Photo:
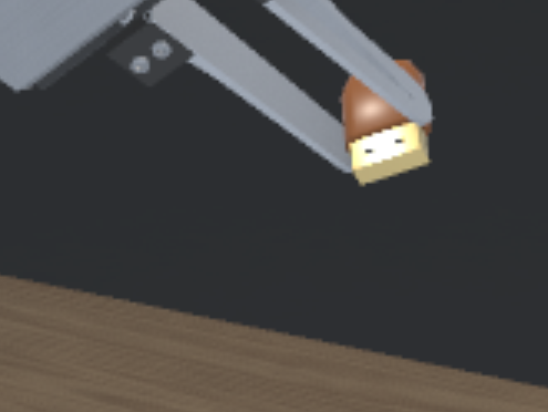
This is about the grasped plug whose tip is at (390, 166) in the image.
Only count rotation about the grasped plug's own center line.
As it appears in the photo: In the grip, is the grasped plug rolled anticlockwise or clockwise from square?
clockwise
